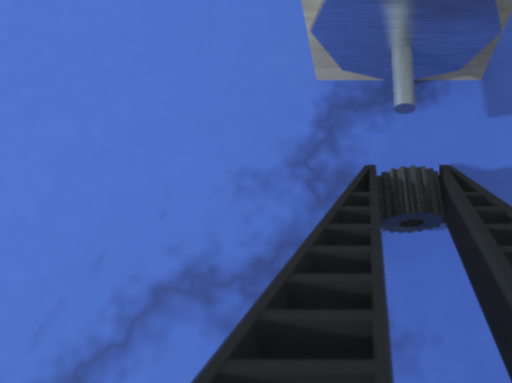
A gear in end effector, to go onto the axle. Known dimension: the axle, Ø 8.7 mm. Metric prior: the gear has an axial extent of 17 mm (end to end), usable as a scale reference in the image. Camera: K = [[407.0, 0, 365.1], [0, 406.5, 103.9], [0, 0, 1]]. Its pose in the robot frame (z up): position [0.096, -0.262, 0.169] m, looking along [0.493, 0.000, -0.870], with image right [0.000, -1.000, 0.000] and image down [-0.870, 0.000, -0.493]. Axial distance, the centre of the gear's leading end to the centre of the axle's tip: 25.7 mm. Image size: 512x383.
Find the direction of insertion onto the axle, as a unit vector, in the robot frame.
[1.00, 0.00, 0.00]

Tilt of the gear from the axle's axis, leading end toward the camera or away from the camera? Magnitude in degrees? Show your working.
If it were straight, the gear would be seen about 71° from end-on
It's seen about 68° from end-on
Its back end leans 71 - 68 = 3° toward the camera, so its leading end points away from the camera
Answer: Away, 3°

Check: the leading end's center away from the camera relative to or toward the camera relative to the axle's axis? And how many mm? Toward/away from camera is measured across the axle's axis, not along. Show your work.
Leading end at (406, 179), axle at (404, 108)
Gap along the axis ≈ 25.7 mm
Pushed straight on, it lands at (403, 119)
Its miss has a component of 11.0 px away from the camera
Scale that way ≈ 1.16 px/mm
Offset = 11.0 / 1.16 = 9.5 mm
Answer: Away, 9.5 mm

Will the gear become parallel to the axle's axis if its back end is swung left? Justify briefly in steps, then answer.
Leading end at (406, 179)
10 mm back along its center line: (409, 204)
If it were straight, that would be at (407, 204)
The difference has a component of 1.9 px right
At about 2.7 px/mm, that's 1.9 / 2.7 = 0.7 mm
Its back end leans asin(0.7 / 10) = 4° that way, so its leading end points left
Answer: Yes

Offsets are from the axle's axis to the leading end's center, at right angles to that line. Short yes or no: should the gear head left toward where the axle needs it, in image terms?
No

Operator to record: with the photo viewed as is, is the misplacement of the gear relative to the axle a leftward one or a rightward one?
Leftward

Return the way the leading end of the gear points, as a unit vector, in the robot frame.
[1.00, 0.07, -0.06]
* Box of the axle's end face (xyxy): [393, 103, 415, 113]
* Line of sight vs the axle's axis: 61°
